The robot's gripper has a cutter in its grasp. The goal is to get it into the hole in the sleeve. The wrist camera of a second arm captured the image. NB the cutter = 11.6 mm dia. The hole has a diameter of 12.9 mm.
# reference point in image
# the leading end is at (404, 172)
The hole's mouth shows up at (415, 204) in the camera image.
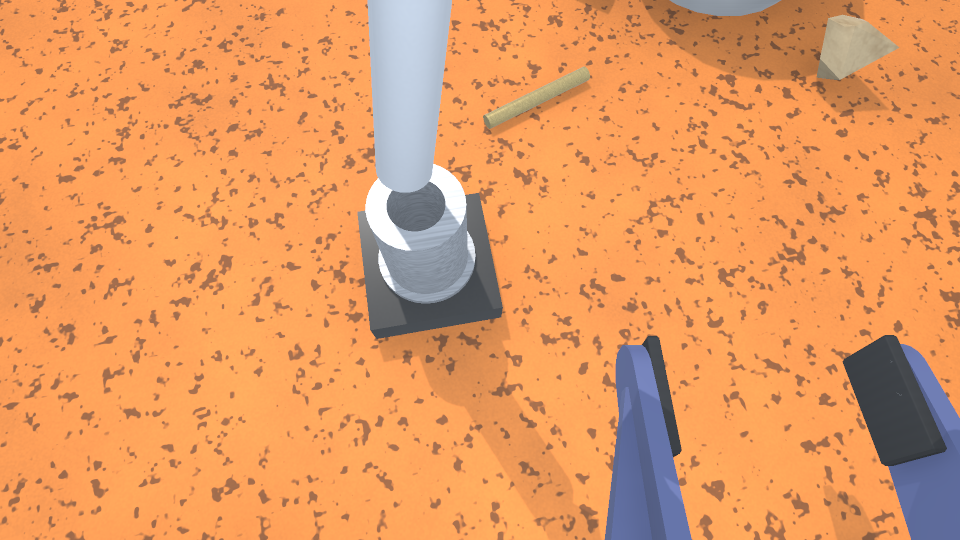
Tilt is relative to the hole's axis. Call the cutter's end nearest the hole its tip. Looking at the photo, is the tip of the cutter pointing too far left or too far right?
It's pointing too far left.
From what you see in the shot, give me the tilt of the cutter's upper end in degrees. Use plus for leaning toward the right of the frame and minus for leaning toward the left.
9°
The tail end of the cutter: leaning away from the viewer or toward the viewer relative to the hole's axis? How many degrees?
away, 2°
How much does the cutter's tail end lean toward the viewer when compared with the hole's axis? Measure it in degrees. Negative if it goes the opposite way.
-2
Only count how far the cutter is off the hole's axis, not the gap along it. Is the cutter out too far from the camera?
Yes
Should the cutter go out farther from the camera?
No
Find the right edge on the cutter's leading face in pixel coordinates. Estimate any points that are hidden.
(426, 169)
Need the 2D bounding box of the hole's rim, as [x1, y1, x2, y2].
[386, 179, 445, 231]
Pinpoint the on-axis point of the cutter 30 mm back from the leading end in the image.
(407, 60)
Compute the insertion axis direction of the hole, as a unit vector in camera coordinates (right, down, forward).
[0.00, 0.36, 0.93]
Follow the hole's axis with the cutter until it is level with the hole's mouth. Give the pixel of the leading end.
(408, 189)
